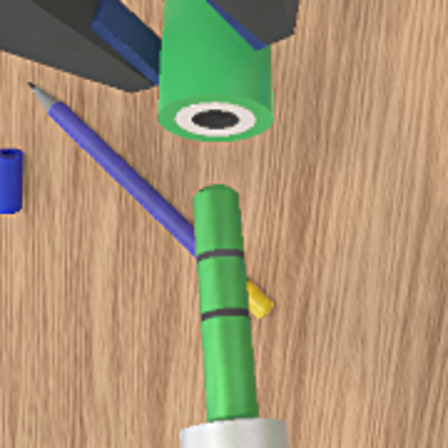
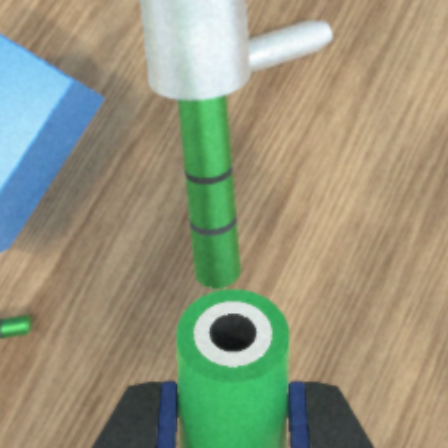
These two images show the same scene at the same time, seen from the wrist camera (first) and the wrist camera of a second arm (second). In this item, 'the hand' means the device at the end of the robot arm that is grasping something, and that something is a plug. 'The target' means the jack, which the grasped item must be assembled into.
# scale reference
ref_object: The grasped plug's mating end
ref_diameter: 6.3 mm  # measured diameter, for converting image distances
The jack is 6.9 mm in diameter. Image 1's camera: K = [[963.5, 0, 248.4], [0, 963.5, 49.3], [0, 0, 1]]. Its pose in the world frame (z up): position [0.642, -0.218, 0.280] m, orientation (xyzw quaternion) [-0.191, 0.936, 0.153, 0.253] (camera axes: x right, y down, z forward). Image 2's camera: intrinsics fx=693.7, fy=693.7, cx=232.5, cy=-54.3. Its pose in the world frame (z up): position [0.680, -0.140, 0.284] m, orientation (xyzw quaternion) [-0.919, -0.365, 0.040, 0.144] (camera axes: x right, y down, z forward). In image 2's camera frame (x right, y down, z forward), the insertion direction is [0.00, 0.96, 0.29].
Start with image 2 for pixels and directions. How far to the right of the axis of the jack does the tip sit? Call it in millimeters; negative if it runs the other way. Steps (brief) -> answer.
Tip at [218, 277], jack at [232, 332]
Gap along the axis ≈ 11.7 mm
Pushed straight in, it lands at [218, 344]
Its miss has a component of 14.0 px to the left
Scale that way ≈ 6.93 px/mm
Offset = 14.0 / 6.93 = 2.0 mm
So: -2.0
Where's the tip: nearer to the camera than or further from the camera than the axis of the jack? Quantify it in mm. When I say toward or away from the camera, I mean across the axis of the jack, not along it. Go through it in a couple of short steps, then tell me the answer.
Image 2: tip at [218, 277], jack at [232, 332]
Image 1: tip at [215, 190], jack at [215, 119]
Let g be the gap along the axis, d the offset away from image 2's camera, and s the offset to the right in image 2
s ≈ -2.0 mm
In image 2 it looks 6.6 mm out along the axis: 0.69 g + 0.72 d + 0.01 s = 6.6
In image 1 it looks 0.2 mm across the axis (right is positive): 0.65 d - 0.76 s = 0.2
Solving: g = 11.7 mm, d = -2.0 mm
So: Nearer, 2.0 mm
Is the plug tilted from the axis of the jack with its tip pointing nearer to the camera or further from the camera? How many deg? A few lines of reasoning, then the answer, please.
If it were straight, the plug would be seen about 47° from end-on
It's seen about 51° from end-on
Its back end leans 51 - 47 = 4° further from the camera, so its tip points nearer to the camera
So: Nearer, 4°
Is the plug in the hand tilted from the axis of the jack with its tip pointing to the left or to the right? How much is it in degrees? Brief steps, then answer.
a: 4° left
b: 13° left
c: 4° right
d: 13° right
Tip at [218, 277]
30 mm back along its center line: [200, 76]
If it were straight, that would be at [216, 82]
The difference has a component of 17.1 px to the left
At about 7.91 px/mm, that's 17.1 / 7.91 = 2.2 mm
Its back end leans asin(2.2 / 30) = 4° that way, so its tip points to the right
So: c
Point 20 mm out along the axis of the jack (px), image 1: [212, 257]
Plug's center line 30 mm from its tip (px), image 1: [233, 427]
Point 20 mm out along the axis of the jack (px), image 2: [232, 216]
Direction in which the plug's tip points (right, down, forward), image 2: [0.07, 0.97, 0.24]
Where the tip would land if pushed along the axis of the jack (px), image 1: [217, 111]
